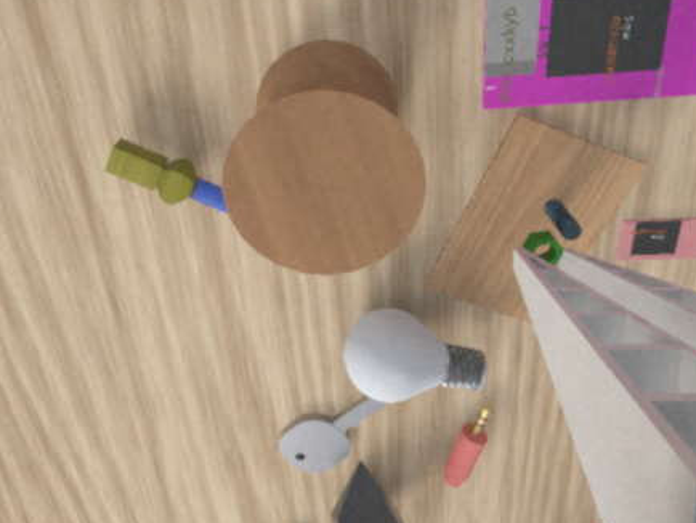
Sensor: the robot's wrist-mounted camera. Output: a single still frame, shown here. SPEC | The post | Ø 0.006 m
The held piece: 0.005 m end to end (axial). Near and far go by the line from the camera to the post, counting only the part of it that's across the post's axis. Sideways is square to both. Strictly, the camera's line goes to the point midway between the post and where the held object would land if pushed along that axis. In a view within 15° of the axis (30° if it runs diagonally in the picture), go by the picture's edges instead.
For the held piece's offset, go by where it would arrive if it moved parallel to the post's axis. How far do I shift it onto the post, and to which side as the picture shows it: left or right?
10 mm to the right
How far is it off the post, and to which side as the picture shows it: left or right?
10 mm to the left
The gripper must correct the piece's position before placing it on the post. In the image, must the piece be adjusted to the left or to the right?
To the right
